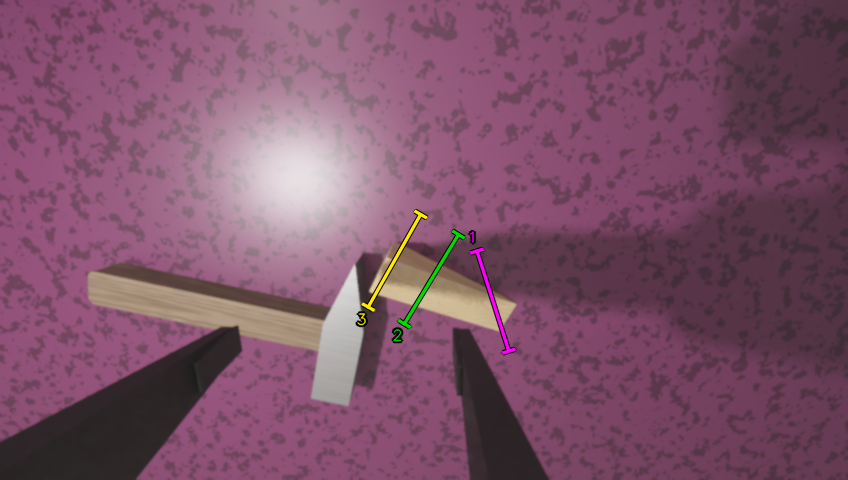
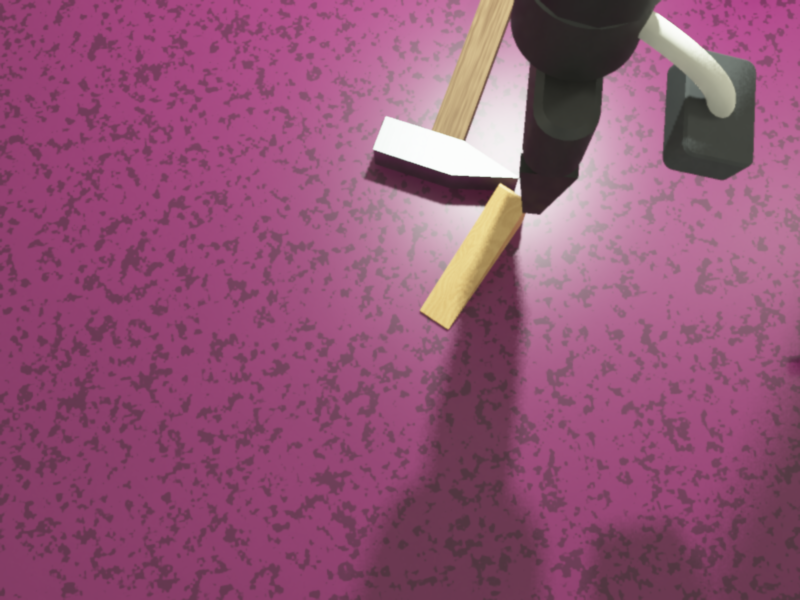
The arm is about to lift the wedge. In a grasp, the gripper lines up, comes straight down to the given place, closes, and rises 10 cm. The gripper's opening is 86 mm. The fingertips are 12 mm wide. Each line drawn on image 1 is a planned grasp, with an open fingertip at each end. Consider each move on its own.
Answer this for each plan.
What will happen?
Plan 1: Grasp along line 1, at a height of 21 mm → The fingers miss it, and close on air.
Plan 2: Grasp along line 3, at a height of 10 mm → A finger hits the hammer on the way in.
